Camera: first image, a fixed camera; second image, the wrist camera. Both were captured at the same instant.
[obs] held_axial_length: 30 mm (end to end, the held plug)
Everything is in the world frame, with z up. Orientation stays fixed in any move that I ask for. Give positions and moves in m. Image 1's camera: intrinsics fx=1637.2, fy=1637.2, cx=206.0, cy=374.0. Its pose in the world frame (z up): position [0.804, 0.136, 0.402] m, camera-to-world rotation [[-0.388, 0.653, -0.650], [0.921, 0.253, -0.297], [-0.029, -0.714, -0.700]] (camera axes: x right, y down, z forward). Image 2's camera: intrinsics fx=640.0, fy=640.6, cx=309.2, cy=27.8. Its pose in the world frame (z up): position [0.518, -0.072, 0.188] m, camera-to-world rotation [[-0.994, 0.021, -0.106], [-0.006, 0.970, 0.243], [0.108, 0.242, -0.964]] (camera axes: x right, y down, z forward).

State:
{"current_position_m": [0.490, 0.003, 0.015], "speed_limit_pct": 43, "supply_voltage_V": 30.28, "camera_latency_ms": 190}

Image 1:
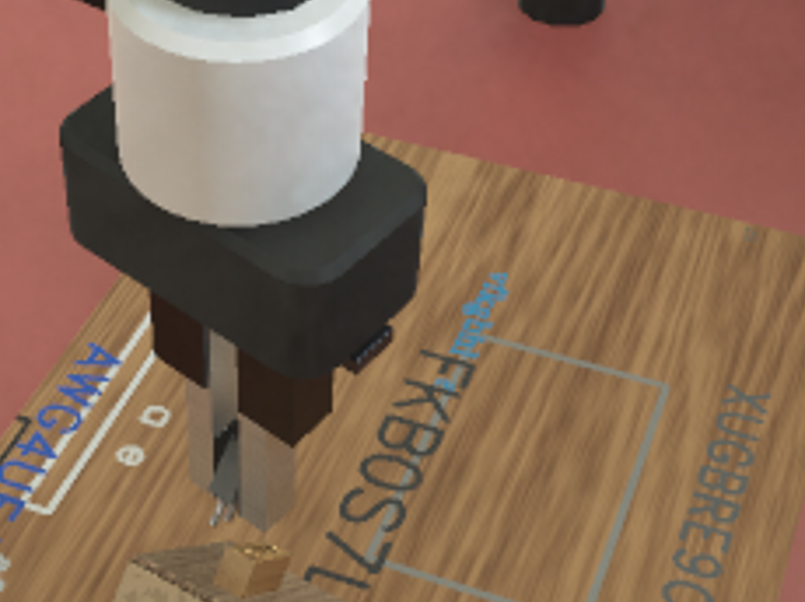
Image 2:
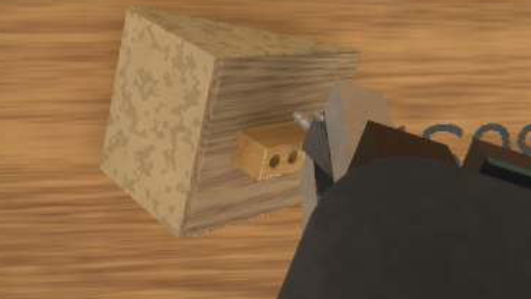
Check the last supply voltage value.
30.28 V
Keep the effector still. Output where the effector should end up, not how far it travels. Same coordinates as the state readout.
[0.490, 0.003, 0.015]
